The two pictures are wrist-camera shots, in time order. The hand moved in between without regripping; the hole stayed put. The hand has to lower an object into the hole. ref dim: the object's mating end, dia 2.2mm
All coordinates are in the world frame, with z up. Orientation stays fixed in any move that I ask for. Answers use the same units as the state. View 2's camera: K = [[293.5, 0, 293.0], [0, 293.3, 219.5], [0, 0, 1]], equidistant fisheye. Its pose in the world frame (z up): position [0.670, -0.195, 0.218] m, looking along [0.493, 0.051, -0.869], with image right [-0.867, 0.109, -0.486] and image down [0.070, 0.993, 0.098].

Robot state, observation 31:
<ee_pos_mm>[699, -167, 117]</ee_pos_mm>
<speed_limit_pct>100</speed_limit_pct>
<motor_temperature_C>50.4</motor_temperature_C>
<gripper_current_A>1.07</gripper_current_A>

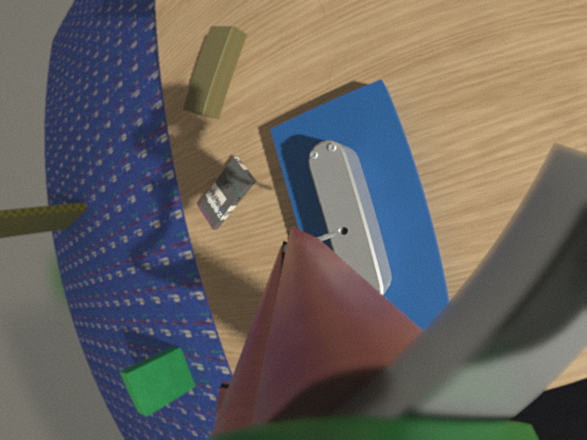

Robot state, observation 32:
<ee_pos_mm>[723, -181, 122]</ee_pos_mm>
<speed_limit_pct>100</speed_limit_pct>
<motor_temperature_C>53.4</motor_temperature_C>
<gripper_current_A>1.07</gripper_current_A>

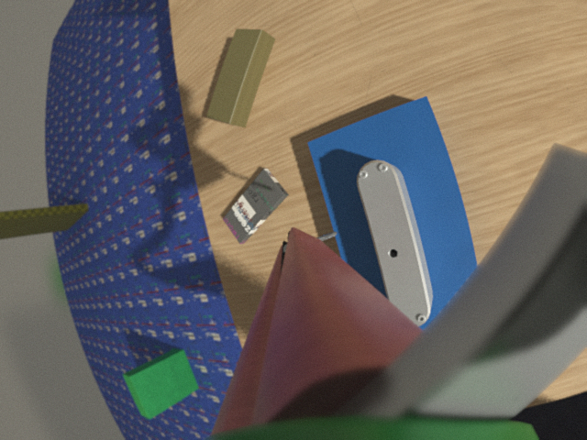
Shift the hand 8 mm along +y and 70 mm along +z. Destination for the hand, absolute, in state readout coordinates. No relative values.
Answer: [723, -173, 192]
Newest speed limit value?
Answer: 100%
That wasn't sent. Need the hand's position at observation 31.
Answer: [699, -167, 117]
